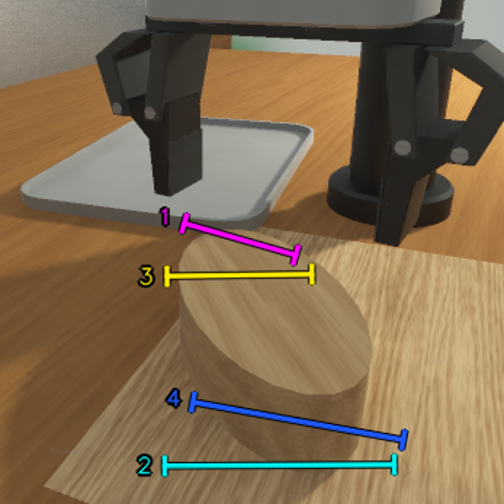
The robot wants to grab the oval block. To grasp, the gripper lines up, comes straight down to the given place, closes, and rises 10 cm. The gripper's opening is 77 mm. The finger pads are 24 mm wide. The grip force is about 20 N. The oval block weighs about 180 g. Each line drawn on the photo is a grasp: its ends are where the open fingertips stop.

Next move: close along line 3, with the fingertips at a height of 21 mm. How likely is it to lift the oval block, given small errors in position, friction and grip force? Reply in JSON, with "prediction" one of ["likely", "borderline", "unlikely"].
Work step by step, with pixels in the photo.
Open fingertips: (167, 276) and (311, 274)
Way in: clear.
The fingers overlap it by 15 mm from their tips.
Width at the pads: 65 mm
Once gripped, the pads press on it about 15° from head-on.
Weight: about 180 g
Center of mass: (262, 326), 45 mm horizontally from the middle of where it's gripped
The pads can hold that.
Answer: {"prediction": "likely"}
